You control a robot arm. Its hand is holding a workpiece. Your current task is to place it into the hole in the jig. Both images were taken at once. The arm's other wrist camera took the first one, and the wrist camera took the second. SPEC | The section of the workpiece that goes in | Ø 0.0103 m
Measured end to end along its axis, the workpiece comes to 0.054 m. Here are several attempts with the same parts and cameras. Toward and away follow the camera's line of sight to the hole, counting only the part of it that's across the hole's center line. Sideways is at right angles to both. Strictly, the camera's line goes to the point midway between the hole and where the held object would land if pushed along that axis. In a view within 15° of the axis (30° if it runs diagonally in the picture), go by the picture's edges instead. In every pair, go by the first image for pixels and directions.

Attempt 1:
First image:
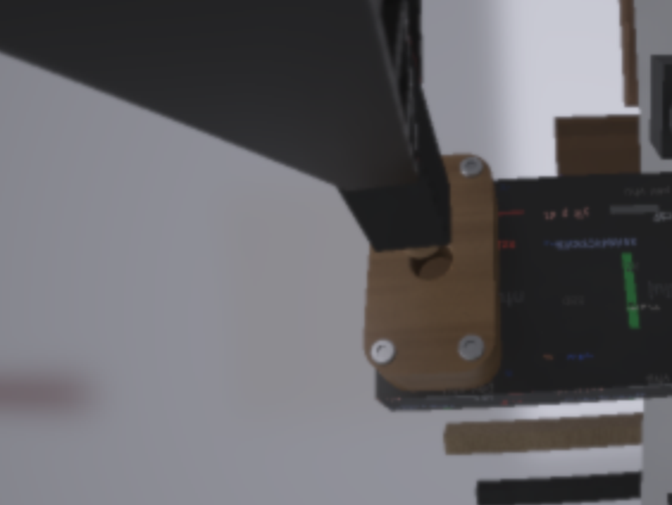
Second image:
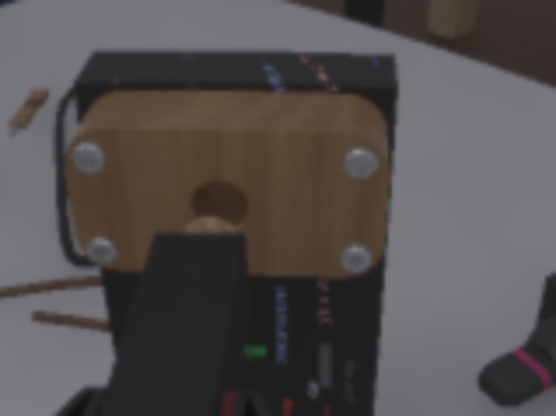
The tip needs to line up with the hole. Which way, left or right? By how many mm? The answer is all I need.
0.1 mm right

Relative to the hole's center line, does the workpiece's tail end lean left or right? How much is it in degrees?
0°

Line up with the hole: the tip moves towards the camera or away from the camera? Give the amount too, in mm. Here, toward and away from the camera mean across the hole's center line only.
0.0 mm

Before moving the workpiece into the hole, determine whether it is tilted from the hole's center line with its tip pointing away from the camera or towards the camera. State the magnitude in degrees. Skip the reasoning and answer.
0°
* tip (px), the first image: [422, 239]
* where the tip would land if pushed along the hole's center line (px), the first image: [430, 259]

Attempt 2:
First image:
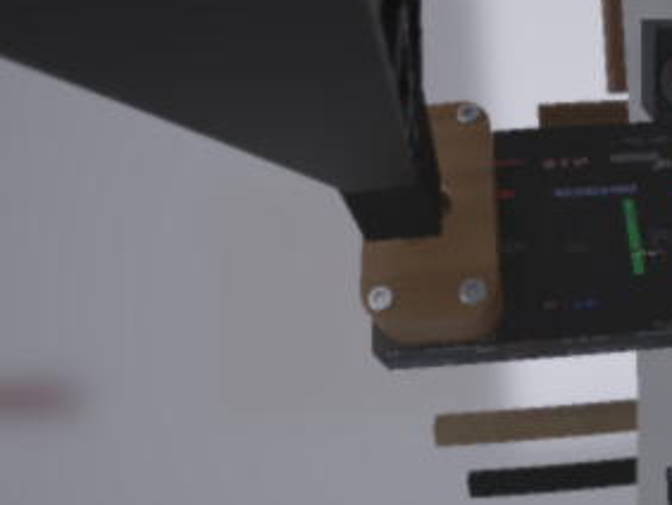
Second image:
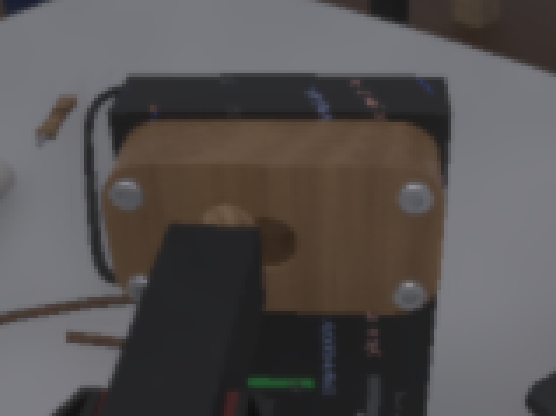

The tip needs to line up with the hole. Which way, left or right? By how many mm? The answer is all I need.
6.2 mm right

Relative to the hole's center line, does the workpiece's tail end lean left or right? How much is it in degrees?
2° right

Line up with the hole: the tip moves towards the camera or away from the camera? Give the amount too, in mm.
4.4 mm away

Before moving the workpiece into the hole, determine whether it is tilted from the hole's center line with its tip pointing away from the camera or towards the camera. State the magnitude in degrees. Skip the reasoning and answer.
4° away
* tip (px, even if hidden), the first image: [410, 226]
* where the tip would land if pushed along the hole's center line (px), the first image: [411, 229]
